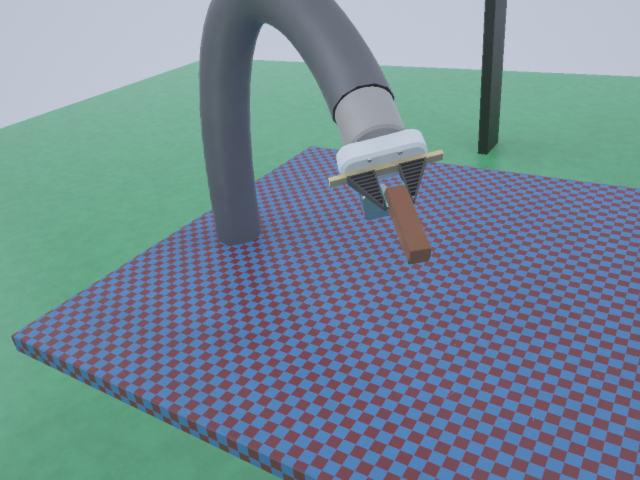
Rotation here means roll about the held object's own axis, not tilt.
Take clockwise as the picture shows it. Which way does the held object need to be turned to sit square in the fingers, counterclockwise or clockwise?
Counterclockwise

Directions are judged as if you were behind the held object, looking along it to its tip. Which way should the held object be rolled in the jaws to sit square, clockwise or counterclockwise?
Clockwise

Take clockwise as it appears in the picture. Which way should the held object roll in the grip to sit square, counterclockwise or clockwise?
Counterclockwise

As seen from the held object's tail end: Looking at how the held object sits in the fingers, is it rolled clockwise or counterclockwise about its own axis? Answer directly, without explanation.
Counterclockwise
